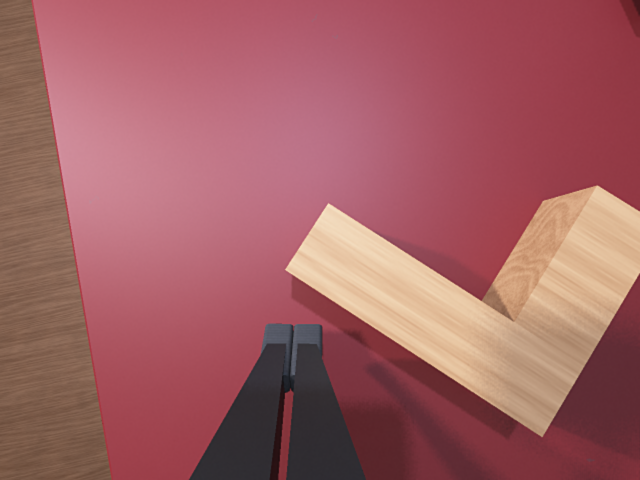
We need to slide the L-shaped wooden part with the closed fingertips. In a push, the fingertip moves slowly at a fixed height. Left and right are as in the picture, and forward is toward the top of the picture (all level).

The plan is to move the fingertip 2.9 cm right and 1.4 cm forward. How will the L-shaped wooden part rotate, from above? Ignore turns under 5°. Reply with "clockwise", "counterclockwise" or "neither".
clockwise
